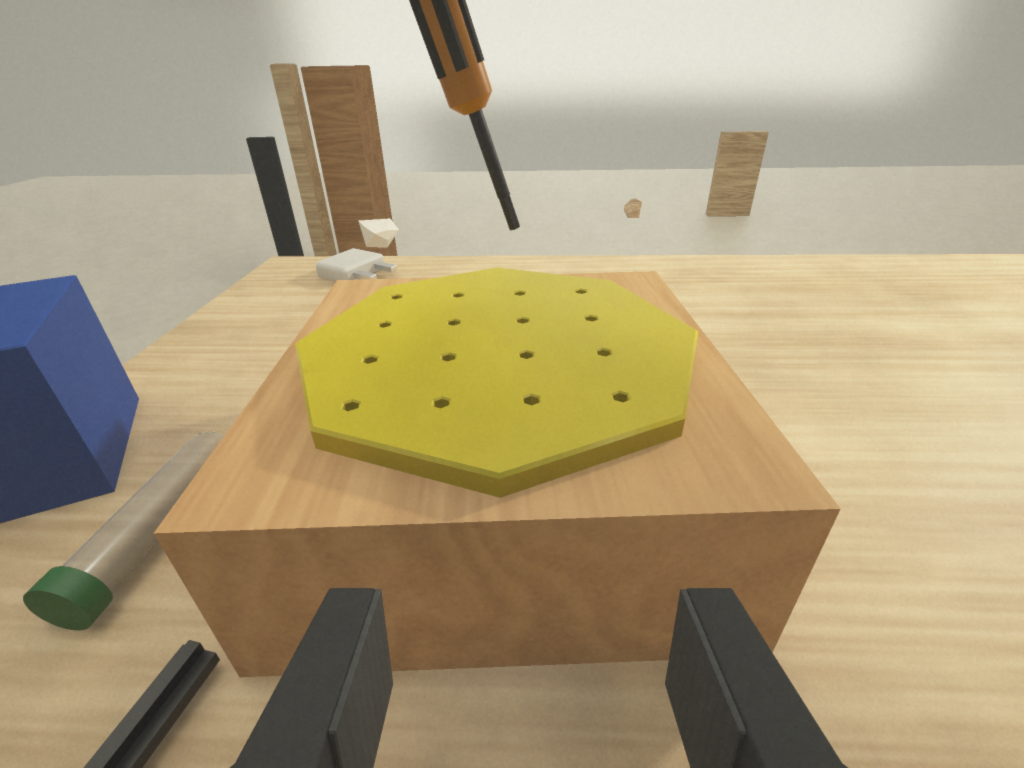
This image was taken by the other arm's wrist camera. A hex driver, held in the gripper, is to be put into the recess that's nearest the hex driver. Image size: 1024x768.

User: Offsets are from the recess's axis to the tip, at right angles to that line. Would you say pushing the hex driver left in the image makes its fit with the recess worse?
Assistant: Yes

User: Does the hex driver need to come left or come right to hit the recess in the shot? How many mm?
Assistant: Right, 2.1 mm

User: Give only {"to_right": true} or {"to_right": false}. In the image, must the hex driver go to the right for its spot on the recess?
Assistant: {"to_right": true}

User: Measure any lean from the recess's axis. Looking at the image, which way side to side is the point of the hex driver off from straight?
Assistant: Right

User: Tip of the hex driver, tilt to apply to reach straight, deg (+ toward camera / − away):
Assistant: 2°

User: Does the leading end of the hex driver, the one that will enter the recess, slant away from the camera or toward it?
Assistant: away

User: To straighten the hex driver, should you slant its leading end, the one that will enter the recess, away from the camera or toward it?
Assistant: toward
